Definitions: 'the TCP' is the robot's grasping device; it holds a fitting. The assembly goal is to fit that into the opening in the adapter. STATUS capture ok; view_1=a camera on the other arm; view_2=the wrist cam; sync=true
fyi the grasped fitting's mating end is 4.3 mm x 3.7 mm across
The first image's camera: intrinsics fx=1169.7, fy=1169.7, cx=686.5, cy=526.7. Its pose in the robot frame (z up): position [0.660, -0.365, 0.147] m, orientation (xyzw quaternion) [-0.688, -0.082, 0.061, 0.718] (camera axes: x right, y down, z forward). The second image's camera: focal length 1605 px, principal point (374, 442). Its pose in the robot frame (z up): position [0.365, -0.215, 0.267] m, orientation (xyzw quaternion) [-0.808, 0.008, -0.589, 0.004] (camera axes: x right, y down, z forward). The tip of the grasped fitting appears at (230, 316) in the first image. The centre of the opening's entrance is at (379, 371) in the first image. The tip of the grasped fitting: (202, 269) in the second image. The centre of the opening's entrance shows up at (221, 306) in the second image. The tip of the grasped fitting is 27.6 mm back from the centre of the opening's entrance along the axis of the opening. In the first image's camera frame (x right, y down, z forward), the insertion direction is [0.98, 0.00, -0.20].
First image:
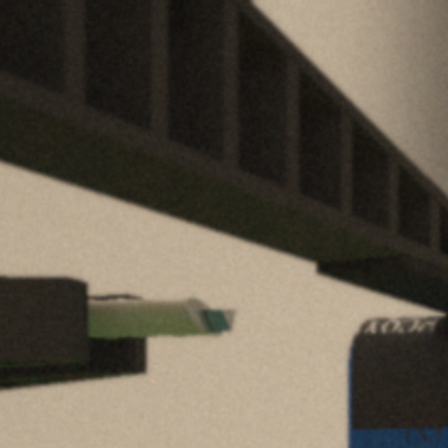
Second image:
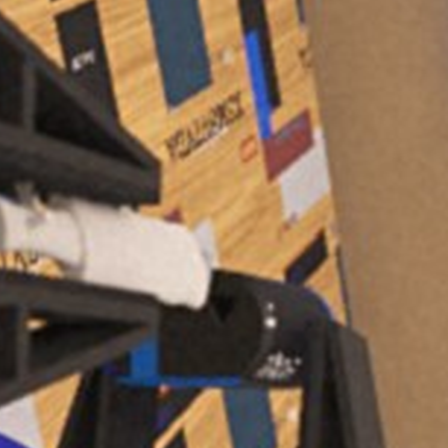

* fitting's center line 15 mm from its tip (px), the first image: (148, 318)
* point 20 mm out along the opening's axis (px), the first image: (263, 375)
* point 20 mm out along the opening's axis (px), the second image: (157, 295)
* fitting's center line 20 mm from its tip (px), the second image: (128, 253)
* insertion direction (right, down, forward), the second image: [0.33, -0.01, 0.94]
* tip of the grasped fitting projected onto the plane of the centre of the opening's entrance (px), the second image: (287, 287)
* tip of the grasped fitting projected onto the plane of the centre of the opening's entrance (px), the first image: (386, 310)
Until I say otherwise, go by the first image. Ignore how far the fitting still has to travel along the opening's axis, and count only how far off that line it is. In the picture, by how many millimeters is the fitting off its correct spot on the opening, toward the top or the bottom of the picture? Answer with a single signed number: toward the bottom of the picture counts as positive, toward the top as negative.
-9.5 mm
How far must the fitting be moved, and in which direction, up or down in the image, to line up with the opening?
9.5 mm down
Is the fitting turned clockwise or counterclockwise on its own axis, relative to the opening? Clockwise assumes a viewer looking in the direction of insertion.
counterclockwise
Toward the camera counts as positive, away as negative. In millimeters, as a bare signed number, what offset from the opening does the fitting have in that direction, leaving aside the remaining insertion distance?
-4.2
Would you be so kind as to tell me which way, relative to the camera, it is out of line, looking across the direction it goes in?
Away from the camera
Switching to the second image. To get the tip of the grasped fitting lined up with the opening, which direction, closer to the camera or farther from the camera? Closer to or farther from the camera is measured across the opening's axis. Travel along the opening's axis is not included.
farther
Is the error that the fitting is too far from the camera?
No
